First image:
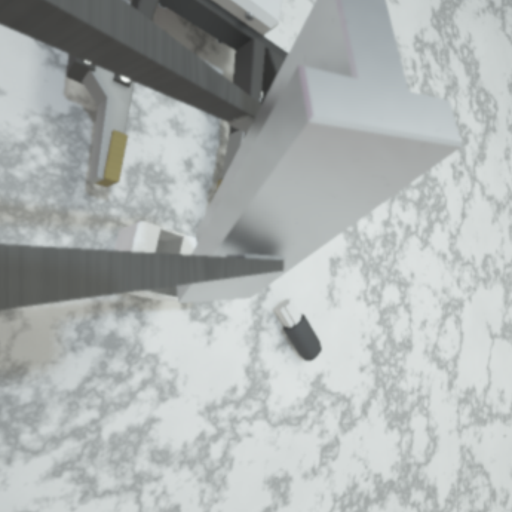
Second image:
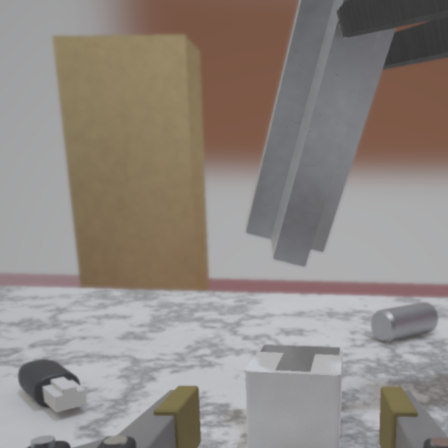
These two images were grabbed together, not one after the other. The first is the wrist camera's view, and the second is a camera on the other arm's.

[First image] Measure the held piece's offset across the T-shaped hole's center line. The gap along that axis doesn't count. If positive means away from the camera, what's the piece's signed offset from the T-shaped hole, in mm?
+4 mm
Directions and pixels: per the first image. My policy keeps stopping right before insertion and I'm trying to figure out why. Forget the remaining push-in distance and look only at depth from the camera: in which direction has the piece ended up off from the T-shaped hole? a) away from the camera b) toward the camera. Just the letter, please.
a
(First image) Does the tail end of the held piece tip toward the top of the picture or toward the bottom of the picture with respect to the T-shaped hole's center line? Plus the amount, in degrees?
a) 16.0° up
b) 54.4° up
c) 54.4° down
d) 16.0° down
a
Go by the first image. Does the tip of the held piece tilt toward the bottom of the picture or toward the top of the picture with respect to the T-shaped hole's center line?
Down
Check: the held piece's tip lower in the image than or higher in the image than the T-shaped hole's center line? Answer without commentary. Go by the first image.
Lower
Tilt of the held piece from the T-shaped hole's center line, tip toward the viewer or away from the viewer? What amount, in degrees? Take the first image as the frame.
Away, 12.1°
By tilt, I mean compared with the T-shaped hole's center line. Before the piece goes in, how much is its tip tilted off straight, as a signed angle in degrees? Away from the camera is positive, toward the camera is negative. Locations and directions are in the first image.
+12.1°
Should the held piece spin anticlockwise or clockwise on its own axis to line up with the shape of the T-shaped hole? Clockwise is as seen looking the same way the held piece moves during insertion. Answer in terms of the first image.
Clockwise
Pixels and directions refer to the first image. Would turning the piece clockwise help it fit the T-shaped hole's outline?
Yes.
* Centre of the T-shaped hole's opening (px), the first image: (165, 262)
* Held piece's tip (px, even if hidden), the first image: (211, 266)
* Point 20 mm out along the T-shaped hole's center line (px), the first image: (183, 260)
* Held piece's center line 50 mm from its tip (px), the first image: (250, 216)
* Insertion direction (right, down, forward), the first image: [-0.65, 0.03, 0.76]
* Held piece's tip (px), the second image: (286, 249)
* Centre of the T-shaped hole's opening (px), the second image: (297, 357)
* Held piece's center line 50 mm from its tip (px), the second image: (329, 94)
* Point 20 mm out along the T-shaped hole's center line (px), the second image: (298, 303)
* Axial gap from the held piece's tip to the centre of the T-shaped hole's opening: 39 mm
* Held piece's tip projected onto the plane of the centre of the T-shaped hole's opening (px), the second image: (285, 354)
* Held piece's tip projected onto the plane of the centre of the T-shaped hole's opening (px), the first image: (173, 270)
